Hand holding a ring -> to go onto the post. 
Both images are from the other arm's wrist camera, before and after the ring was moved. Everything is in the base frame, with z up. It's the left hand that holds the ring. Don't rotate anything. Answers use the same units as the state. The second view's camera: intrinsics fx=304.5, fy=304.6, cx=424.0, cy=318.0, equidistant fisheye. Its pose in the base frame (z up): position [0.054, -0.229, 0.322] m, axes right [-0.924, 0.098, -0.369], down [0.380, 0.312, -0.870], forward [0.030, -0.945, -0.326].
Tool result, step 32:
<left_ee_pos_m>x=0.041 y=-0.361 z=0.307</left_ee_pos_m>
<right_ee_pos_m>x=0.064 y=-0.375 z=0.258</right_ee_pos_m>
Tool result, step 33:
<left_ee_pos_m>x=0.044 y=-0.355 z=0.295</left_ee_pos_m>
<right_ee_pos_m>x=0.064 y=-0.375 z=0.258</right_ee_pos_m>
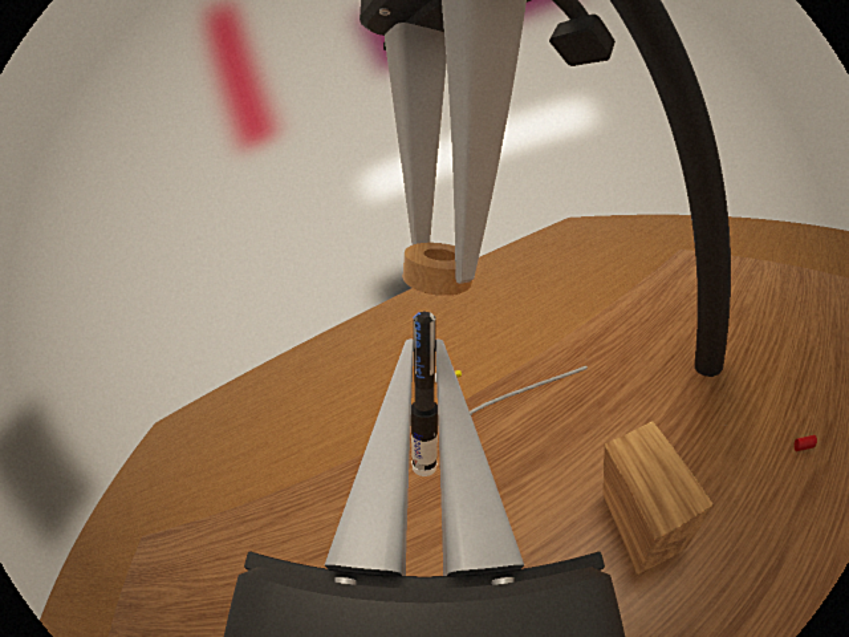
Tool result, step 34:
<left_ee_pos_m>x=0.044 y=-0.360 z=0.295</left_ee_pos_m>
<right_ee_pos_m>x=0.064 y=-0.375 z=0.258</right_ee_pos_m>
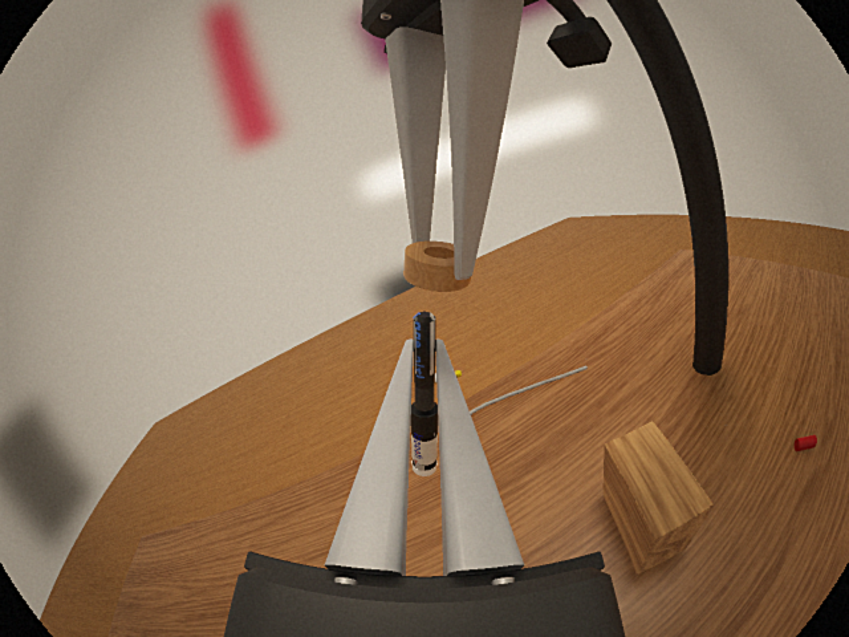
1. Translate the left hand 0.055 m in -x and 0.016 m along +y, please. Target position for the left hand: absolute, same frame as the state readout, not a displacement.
x=-0.011 y=-0.344 z=0.295
